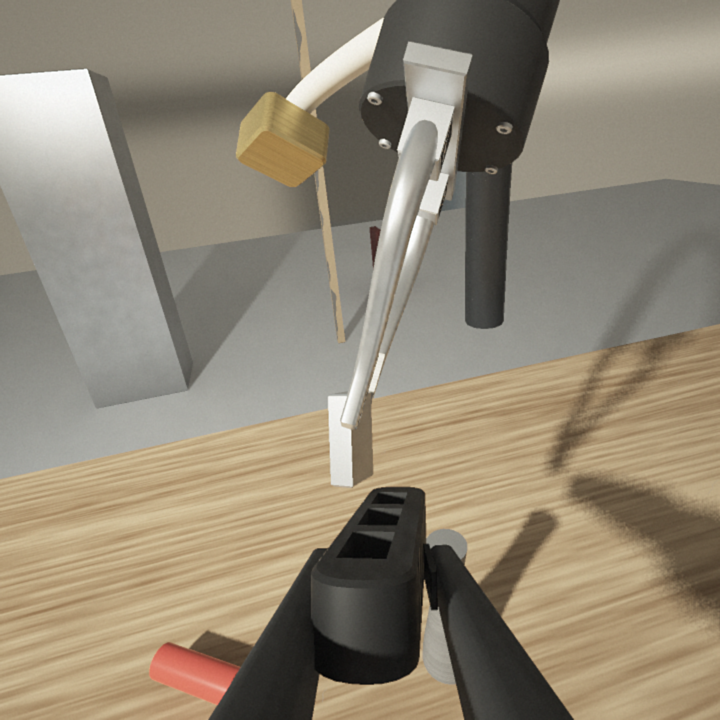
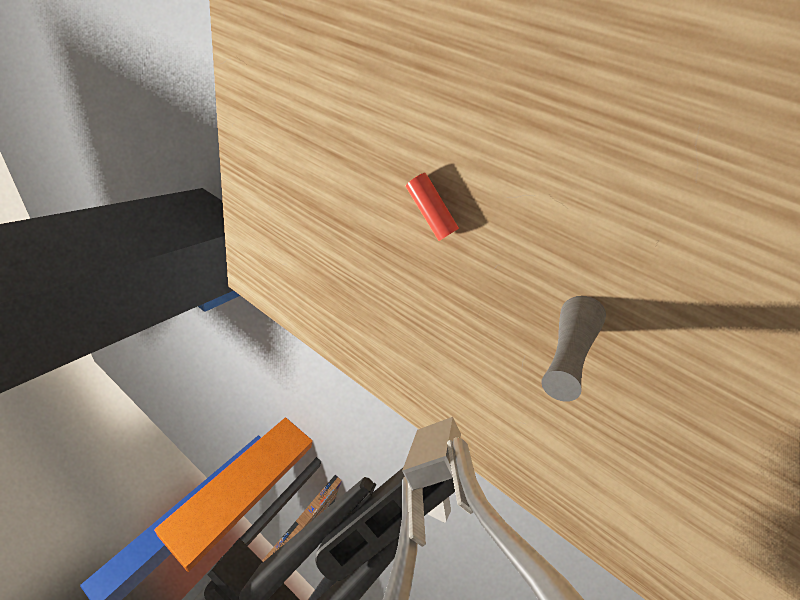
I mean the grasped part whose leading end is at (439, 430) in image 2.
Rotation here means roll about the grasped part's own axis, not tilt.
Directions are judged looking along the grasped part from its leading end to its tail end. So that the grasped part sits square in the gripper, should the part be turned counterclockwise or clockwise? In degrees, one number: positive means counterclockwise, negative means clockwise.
-17
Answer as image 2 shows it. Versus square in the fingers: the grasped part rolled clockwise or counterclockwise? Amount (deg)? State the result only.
clockwise, 17 degrees
